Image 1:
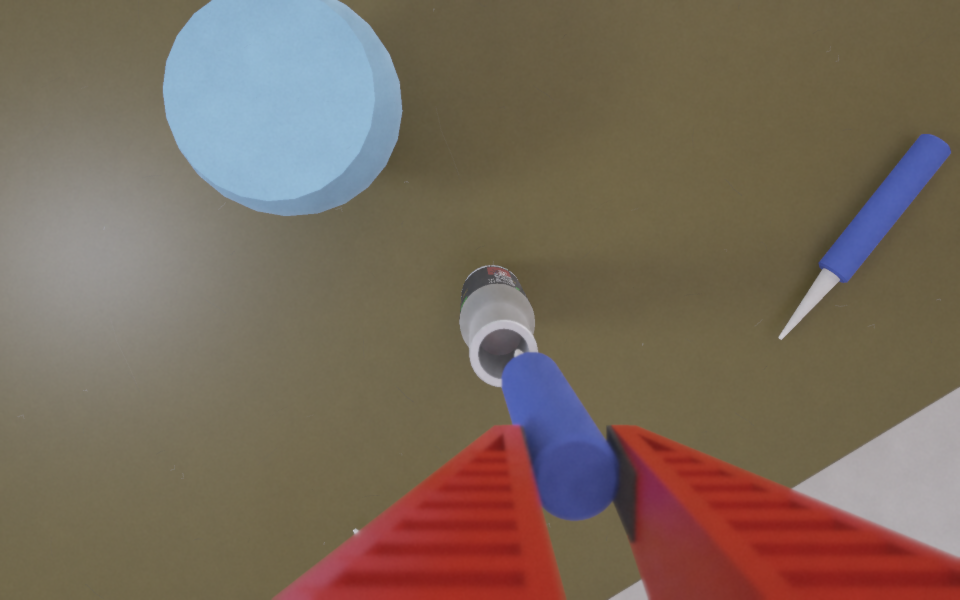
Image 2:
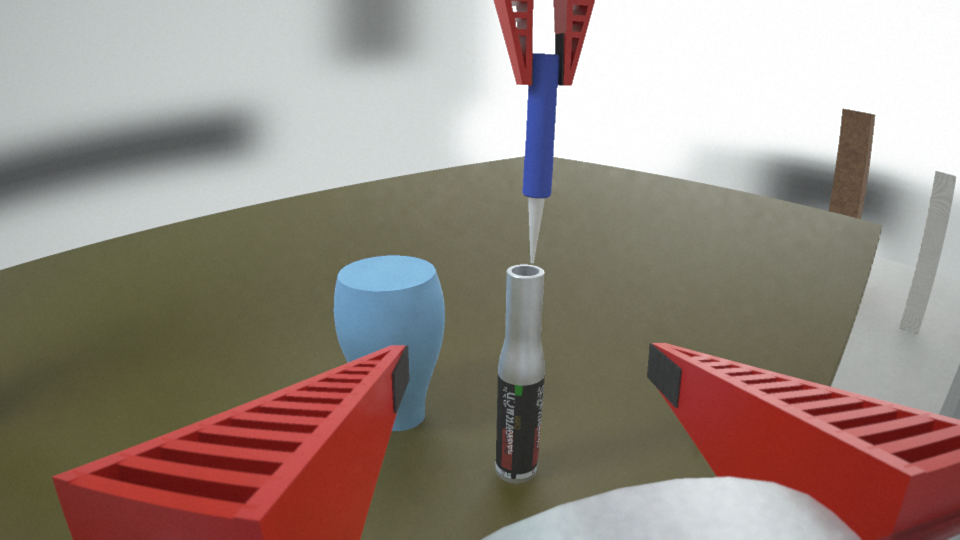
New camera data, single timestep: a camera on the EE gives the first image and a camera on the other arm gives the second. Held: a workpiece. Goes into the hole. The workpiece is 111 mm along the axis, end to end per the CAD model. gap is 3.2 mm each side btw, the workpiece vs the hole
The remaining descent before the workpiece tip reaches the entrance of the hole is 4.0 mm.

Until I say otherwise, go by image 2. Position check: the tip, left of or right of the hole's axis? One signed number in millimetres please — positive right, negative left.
3
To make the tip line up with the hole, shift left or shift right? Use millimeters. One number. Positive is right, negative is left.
-3
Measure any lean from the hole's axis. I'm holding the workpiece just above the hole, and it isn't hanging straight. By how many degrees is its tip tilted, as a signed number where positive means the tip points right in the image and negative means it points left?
-2°
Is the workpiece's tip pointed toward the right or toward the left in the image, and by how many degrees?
Toward the left, 2°
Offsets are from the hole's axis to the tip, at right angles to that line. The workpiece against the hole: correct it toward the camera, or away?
toward the camera
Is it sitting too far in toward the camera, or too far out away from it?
Too far out away from it
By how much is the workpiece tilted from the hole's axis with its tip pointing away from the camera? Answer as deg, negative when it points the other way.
-1
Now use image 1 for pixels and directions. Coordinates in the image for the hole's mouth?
(503, 354)
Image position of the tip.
(517, 352)
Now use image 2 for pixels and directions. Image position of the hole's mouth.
(525, 270)
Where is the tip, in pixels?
(532, 262)
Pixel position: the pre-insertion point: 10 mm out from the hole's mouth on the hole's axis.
(526, 253)
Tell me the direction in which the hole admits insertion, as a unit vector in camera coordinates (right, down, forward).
[0.00, 0.93, 0.36]
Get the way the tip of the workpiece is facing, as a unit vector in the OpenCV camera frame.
[-0.03, 0.94, 0.35]
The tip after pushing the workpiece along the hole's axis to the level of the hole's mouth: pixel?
(531, 269)
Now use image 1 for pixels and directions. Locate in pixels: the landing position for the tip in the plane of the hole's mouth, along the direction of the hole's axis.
(517, 349)
